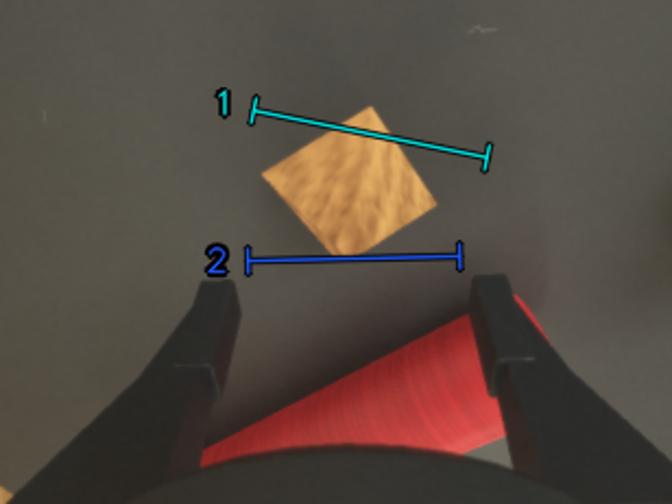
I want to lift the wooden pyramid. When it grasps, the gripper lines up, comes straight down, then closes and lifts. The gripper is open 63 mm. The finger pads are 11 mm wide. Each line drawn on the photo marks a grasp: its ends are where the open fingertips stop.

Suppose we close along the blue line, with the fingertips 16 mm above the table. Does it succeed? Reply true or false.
false
